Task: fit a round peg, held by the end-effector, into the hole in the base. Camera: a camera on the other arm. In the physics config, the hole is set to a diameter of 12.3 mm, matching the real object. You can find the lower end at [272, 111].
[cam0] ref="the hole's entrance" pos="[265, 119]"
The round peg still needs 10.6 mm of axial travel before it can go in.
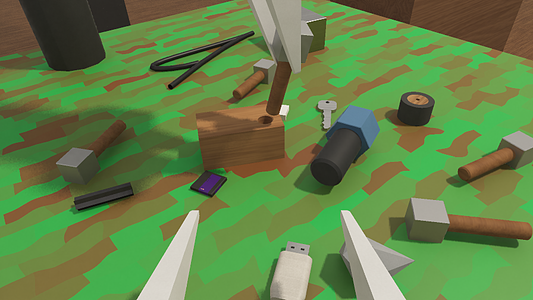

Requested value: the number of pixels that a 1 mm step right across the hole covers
1.2
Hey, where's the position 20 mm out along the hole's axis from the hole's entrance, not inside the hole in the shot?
[264, 97]
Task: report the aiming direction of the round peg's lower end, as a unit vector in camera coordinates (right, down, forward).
[-0.20, 0.69, 0.69]
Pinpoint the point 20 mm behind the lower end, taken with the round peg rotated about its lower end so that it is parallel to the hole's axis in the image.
[271, 88]
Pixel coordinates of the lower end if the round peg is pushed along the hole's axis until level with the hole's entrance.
[272, 123]
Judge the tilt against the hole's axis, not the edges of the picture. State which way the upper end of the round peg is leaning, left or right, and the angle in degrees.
Right, 13 degrees
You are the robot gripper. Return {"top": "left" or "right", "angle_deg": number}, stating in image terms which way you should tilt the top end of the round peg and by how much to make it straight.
{"top": "left", "angle_deg": 13}
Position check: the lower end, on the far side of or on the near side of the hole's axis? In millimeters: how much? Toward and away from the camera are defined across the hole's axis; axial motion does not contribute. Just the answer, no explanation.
near side, 6 mm
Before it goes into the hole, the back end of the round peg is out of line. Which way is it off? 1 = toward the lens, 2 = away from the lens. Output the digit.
1
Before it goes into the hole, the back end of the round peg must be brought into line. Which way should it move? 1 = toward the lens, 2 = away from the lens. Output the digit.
2
